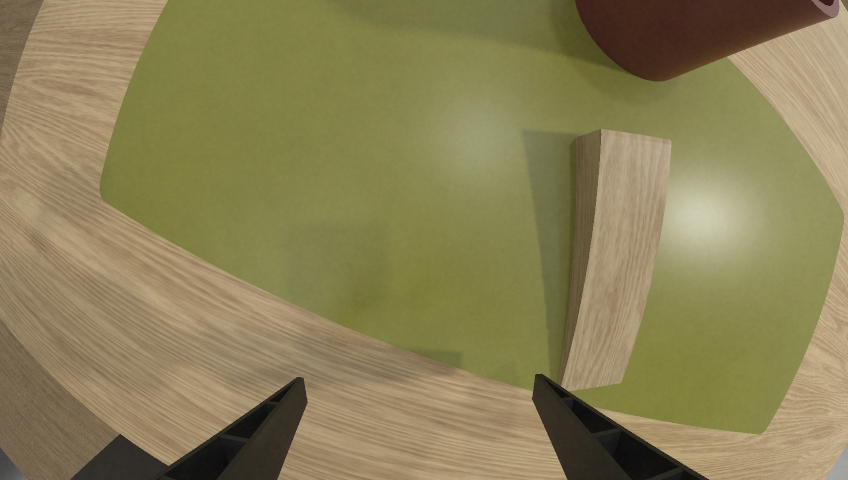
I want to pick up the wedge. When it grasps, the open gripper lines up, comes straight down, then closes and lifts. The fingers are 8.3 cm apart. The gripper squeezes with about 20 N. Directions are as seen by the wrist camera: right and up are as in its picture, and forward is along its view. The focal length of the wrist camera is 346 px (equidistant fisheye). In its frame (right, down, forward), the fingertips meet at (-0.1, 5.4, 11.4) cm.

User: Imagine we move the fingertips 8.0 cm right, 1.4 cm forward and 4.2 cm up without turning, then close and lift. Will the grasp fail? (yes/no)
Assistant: no

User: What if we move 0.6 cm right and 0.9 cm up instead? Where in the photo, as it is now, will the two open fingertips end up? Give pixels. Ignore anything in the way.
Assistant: (319, 368) and (551, 362)

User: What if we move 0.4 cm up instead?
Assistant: (304, 379) and (534, 376)

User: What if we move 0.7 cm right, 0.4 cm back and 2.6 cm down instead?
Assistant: (326, 454) and (545, 447)

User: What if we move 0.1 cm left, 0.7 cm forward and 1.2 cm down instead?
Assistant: (311, 411) and (523, 408)
